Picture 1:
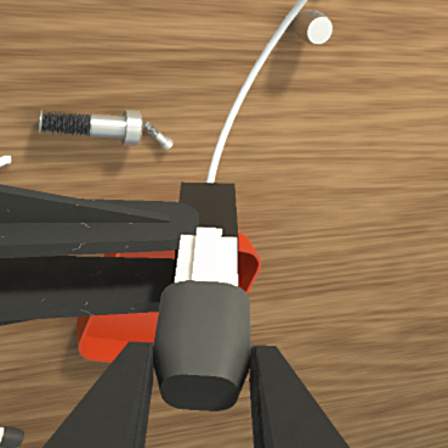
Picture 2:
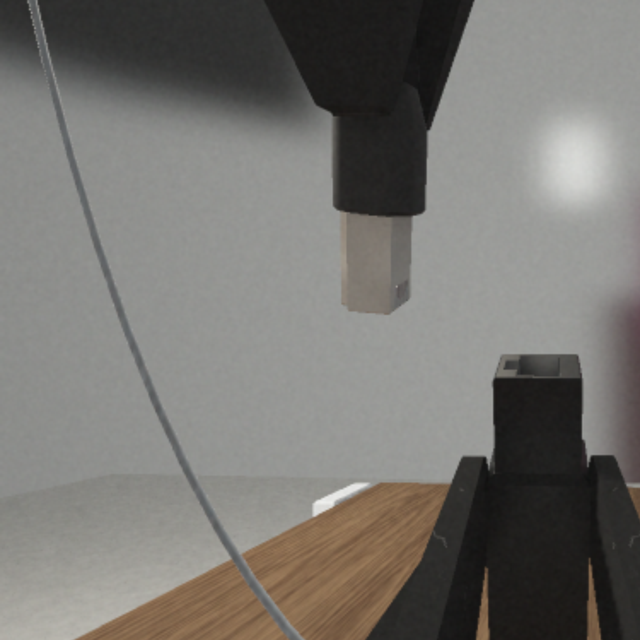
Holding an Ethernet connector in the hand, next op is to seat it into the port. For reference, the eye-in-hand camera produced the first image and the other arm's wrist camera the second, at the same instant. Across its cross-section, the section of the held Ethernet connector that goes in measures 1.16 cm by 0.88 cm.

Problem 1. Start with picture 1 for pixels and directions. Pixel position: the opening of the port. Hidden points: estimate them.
(205, 309)

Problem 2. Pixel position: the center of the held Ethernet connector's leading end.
(208, 247)

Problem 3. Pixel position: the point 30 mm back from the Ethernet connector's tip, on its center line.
(200, 374)

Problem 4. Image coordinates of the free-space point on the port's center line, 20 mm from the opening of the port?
(203, 376)

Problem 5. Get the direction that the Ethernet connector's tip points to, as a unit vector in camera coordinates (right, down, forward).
[0.05, -0.49, 0.87]

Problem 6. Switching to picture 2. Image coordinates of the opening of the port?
(538, 365)

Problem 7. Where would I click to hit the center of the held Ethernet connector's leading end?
(380, 305)

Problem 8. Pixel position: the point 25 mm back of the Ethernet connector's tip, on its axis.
(382, 144)

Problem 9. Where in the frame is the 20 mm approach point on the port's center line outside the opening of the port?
(538, 243)

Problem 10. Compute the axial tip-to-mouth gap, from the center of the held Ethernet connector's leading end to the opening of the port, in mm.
9.8 mm

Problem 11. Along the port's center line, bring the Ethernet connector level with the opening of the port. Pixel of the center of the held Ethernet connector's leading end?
(384, 363)

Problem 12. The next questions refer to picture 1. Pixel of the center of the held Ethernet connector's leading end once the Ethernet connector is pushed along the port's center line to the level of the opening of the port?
(209, 221)

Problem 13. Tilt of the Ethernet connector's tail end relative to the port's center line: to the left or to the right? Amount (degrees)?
left, 2 deg

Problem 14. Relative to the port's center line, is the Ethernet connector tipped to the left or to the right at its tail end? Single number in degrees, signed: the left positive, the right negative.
2

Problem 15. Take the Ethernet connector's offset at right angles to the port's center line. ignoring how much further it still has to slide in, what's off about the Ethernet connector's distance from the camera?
it's too close

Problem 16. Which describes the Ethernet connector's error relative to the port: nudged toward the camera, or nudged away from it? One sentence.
It's nudged toward the camera.

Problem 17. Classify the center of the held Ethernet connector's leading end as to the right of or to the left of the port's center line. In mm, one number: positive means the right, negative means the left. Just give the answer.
0.6

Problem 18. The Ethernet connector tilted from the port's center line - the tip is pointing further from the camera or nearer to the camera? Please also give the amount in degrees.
nearer, 5 deg

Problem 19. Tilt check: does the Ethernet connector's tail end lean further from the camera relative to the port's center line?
yes
